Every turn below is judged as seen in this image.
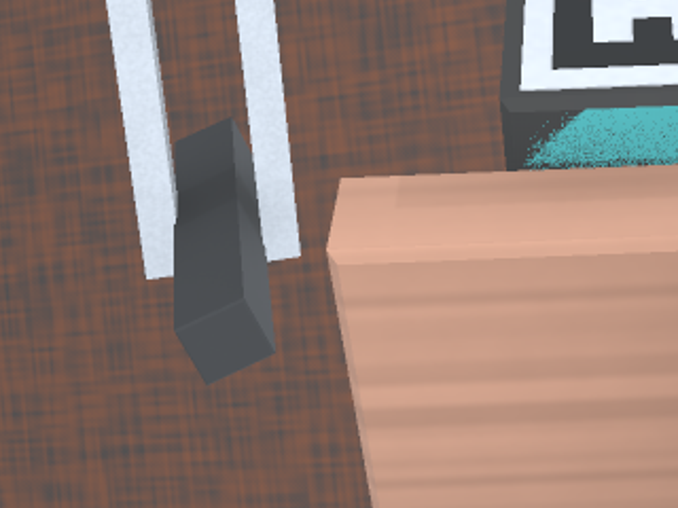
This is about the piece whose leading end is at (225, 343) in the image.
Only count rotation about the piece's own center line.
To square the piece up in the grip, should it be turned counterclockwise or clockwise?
clockwise
